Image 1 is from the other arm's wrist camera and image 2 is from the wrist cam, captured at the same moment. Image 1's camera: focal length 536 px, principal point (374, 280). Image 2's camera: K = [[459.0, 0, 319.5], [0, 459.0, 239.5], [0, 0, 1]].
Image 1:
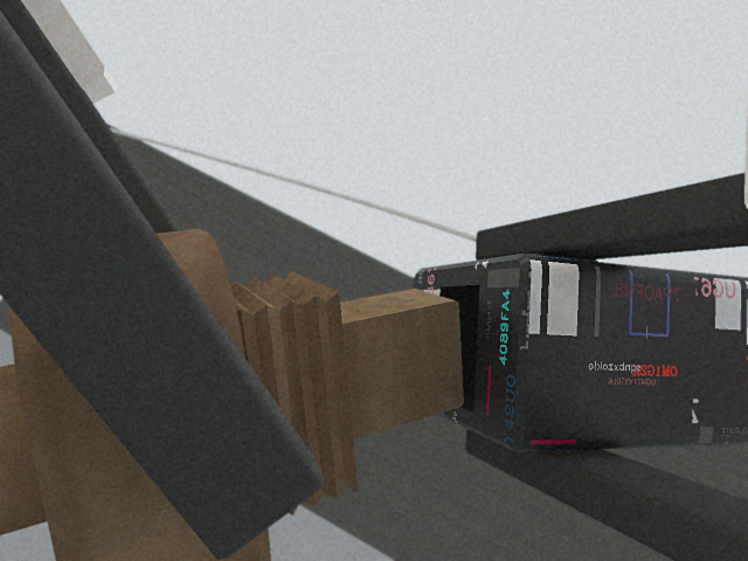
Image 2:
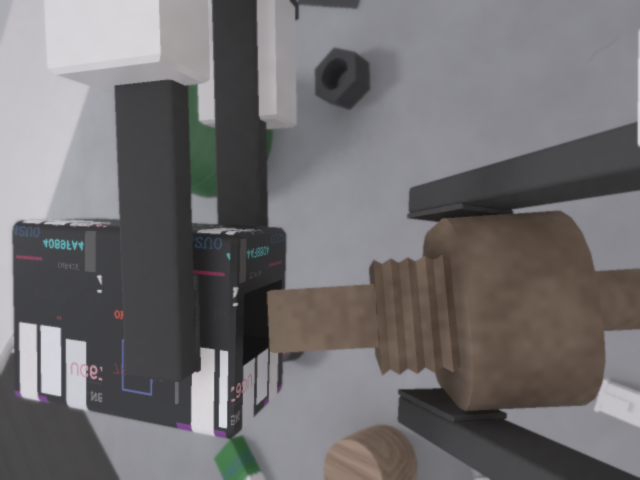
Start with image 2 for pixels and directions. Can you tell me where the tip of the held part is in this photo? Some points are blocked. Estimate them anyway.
(275, 319)
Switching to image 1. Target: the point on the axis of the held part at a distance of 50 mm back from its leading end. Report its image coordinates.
(179, 407)
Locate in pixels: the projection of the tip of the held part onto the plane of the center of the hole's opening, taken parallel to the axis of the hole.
(455, 344)
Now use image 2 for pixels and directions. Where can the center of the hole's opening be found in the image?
(264, 319)
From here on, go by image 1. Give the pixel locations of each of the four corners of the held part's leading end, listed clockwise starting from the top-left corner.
(420, 290), (458, 302), (463, 402), (426, 380)
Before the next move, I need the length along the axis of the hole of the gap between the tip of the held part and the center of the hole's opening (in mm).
3.3 mm
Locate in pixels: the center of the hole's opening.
(455, 344)
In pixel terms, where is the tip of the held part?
(441, 344)
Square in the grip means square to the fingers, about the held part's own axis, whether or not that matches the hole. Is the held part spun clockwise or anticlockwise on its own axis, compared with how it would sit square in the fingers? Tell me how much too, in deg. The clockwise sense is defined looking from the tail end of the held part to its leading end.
clockwise, 2.2 degrees
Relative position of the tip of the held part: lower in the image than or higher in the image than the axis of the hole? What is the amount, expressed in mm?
0.0 mm
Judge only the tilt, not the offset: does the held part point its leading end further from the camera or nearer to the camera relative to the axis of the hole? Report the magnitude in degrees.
further, 5.5 degrees
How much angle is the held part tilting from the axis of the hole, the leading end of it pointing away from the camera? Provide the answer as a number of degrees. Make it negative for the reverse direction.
+5.5
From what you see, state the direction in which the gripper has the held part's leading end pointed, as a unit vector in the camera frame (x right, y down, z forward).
[0.90, -0.16, 0.41]
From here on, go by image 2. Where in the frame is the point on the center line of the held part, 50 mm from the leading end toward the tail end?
(472, 308)
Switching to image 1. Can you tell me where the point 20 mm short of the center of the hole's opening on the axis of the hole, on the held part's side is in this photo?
(361, 340)
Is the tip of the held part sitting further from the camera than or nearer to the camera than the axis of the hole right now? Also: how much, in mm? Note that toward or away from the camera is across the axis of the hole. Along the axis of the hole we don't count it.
nearer, 0.2 mm
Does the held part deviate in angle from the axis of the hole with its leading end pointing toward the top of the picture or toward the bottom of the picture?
up
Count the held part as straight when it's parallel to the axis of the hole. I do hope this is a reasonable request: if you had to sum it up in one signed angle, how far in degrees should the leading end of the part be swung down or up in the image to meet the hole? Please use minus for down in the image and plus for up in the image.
-13.8°
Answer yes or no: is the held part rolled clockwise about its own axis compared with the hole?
yes
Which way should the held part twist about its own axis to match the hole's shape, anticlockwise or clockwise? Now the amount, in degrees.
anticlockwise, 10.4 degrees
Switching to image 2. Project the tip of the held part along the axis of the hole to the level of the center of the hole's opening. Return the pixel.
(264, 318)
